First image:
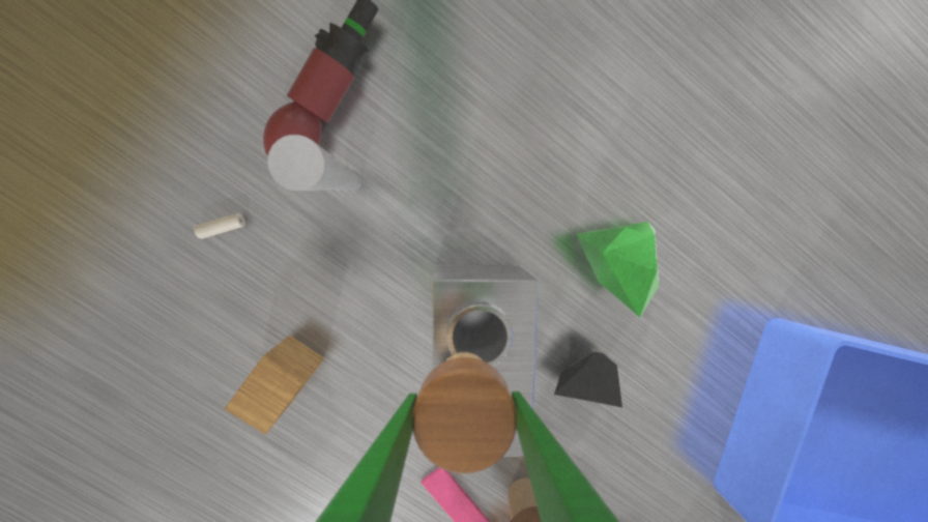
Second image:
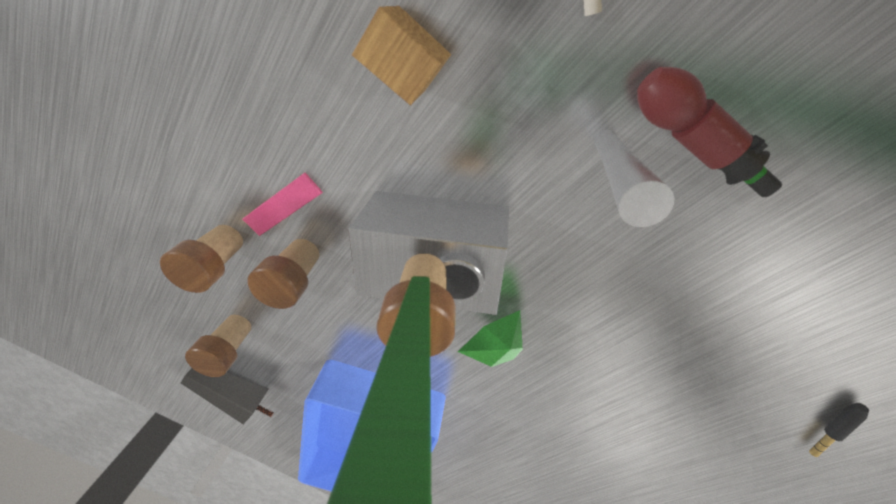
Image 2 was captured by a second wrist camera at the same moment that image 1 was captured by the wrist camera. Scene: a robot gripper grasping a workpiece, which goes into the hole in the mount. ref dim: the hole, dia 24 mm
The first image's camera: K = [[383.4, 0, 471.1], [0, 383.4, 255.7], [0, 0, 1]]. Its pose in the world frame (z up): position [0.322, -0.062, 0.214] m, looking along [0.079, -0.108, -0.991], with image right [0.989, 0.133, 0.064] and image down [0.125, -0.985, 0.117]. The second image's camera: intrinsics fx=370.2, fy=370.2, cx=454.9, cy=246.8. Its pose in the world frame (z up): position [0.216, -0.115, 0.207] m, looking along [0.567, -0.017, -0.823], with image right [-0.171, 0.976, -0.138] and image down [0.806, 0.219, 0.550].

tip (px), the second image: (424, 271)
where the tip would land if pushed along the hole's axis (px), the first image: (464, 375)
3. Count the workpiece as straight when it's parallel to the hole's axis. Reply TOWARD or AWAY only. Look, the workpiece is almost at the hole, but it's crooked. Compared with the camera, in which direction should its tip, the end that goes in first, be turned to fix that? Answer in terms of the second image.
TOWARD
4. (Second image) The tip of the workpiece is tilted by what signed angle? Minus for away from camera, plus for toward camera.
-4°
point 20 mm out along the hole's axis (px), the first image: (484, 354)
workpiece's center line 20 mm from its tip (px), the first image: (464, 394)
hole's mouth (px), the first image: (479, 337)
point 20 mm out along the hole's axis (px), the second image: (451, 308)
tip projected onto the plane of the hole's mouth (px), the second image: (425, 268)
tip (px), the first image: (464, 377)
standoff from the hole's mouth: 2.4 mm
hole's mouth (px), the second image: (457, 282)
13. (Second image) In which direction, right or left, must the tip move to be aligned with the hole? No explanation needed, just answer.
right
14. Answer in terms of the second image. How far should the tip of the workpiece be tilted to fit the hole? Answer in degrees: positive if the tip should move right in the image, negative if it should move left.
+6°
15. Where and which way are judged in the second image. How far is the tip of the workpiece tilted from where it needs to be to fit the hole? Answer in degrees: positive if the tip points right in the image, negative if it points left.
-6°
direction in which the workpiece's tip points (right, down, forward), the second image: [0.02, -0.53, 0.85]
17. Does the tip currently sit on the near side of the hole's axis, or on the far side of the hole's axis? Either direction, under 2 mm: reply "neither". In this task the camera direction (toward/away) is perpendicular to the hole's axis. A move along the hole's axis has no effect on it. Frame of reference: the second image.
near side
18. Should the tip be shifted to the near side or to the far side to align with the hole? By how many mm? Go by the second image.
3.6 mm to the far side
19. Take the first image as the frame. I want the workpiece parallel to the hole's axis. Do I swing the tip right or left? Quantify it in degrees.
1° left
